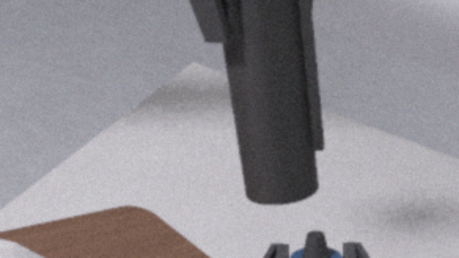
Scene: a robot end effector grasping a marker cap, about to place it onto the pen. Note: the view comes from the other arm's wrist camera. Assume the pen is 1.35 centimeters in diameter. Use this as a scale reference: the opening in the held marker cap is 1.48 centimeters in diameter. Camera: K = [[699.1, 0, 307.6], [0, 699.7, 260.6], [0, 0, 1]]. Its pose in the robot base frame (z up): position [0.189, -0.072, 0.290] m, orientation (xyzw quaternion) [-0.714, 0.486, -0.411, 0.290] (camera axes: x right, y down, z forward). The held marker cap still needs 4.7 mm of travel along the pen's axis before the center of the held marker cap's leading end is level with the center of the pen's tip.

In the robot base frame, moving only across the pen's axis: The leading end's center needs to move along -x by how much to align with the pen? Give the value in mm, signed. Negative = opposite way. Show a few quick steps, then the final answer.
Move right ≈ 7.4 mm, along [0.21, -0.92, 0.32]
Move to the far side ≈ -14.5 mm, along [0.98, 0.20, -0.07]
x: 7.4 × 0.21 + -14.5 × 0.98 = -12.7 mm
Answer: 12.7
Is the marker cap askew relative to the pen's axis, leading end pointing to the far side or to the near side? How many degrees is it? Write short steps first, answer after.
If it were straight, the marker cap would be seen about 68° from end-on
It's seen about 69° from end-on
Its back end leans 69 - 68 = 1° to the far side, so its leading end points to the near side
Answer: Near side, 1°
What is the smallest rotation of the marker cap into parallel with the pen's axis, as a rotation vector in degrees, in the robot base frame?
[5, 1, 0]
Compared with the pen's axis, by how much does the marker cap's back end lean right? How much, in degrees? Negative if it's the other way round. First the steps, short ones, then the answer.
Leading end at (282, 191)
30 mm back along its center line: (266, 65)
If it were straight, that would be at (277, 64)
The difference has a component of 11.2 px left
At about 4.52 px/mm, that's 11.2 / 4.52 = 2.5 mm
Its back end leans asin(2.5 / 30) = 5° that way, so its leading end points right
Answer: -5
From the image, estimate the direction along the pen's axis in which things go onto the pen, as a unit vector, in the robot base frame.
[0.00, -0.33, -0.94]
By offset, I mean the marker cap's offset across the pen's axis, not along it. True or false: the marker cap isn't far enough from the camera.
False
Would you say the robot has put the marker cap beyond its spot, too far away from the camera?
Yes
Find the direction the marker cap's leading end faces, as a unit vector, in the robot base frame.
[0.01, -0.41, -0.91]
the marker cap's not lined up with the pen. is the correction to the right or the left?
to the right
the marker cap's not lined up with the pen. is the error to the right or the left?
to the left
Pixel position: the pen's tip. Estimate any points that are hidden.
(315, 234)
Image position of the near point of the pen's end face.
(315, 237)
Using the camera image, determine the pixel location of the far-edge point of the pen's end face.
(315, 230)
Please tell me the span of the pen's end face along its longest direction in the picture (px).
18 px
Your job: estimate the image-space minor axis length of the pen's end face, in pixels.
8 px
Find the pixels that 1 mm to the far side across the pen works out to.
1.9
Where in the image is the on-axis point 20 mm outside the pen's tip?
(314, 148)
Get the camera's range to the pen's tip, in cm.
15.8 cm
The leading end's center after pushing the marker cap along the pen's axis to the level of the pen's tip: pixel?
(283, 209)
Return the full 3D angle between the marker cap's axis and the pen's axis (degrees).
5°
